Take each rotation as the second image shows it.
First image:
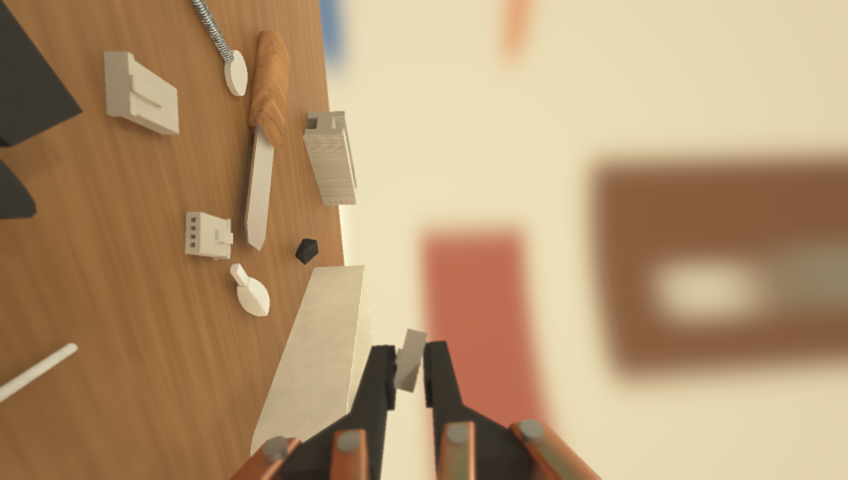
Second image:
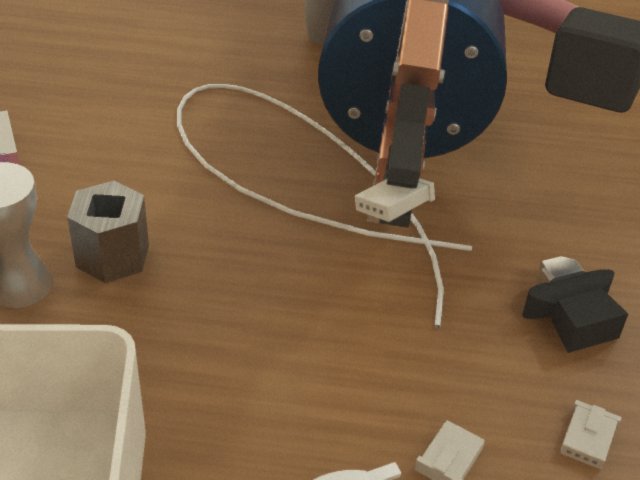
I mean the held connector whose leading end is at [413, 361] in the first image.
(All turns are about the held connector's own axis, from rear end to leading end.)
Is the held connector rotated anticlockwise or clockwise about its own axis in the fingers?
anticlockwise
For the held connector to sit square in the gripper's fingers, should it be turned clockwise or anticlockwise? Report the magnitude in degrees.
18 deg clockwise
